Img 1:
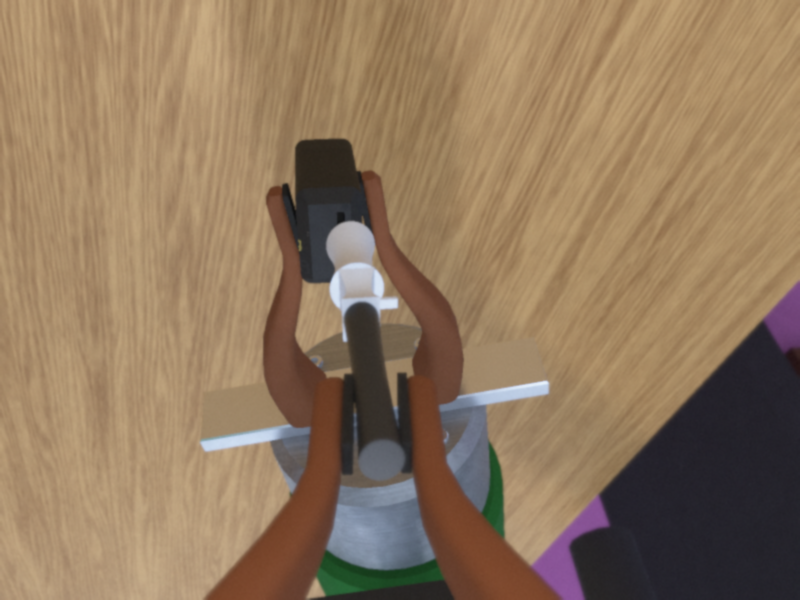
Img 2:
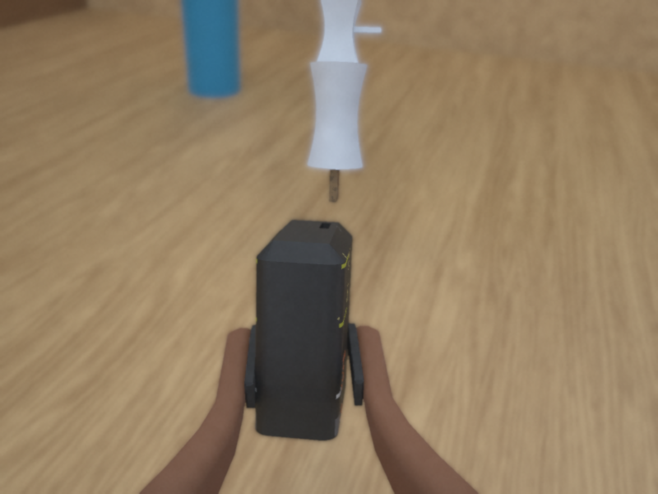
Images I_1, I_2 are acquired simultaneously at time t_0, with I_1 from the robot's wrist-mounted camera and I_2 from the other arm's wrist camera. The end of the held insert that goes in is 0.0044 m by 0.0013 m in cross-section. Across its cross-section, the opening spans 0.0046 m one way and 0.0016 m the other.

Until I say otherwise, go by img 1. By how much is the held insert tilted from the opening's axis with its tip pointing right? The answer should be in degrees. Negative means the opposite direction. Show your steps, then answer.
Tip at (348, 232)
50 mm back along its center line: (373, 400)
If it were straight, that would be at (373, 400)
The difference has a component of 0.0 px left
At about 7.49 px/mm, that's 0.0 / 7.49 = 0.0 mm
Its rear end leans asin(0.0 / 50) = 0° that way
So: 0
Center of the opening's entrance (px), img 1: (341, 222)
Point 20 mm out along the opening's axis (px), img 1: (347, 273)
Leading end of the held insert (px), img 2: (333, 200)
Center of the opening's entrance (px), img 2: (325, 225)
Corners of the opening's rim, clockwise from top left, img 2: (322, 222), (331, 223), (328, 228), (318, 228)
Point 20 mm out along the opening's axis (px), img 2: (329, 98)
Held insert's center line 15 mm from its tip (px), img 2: (337, 104)
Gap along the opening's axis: 4.2 mm
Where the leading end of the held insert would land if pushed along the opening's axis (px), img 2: (332, 226)
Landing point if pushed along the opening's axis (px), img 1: (347, 222)
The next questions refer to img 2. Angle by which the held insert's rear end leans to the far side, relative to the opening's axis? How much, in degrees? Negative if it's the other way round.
0
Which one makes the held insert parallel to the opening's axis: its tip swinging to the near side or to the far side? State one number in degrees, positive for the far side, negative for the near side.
0
